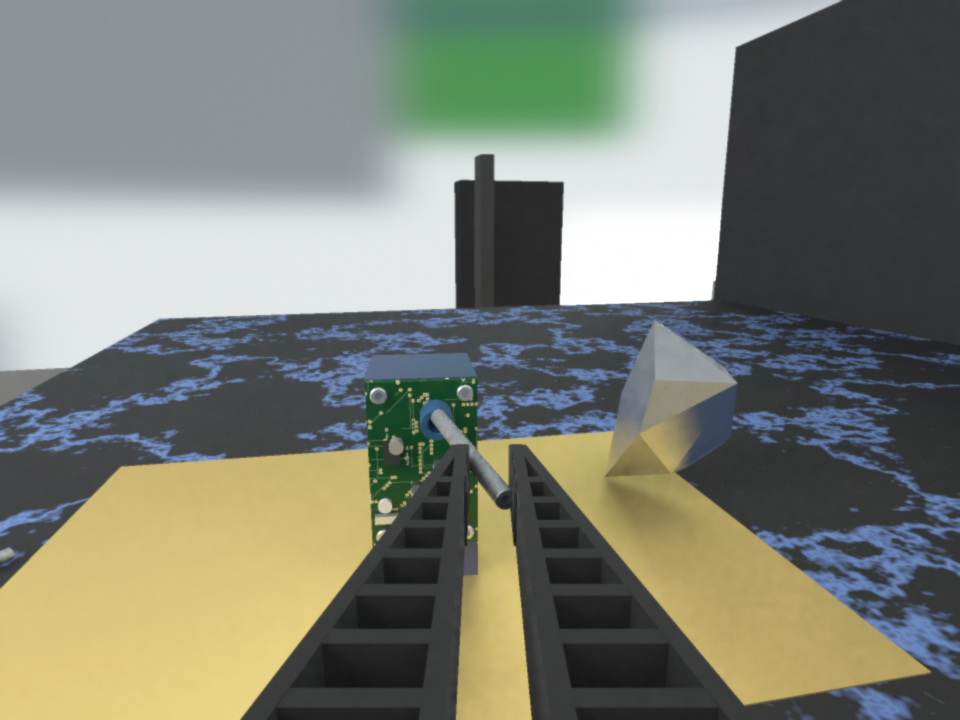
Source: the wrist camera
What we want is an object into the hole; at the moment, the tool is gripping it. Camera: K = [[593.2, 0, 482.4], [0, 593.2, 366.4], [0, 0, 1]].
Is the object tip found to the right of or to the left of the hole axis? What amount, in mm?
0.9 mm right

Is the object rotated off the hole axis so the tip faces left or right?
left

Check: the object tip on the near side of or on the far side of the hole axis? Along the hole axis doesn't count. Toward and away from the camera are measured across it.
near side

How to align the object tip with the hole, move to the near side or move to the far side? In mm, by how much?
4.2 mm to the far side
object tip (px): (438, 416)
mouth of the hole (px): (437, 425)
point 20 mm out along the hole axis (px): (439, 442)
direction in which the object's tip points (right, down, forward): [-0.30, -0.21, 0.93]
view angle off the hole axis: 19°
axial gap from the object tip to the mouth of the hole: 2.1 mm
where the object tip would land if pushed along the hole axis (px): (438, 415)
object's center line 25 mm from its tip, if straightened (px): (441, 438)
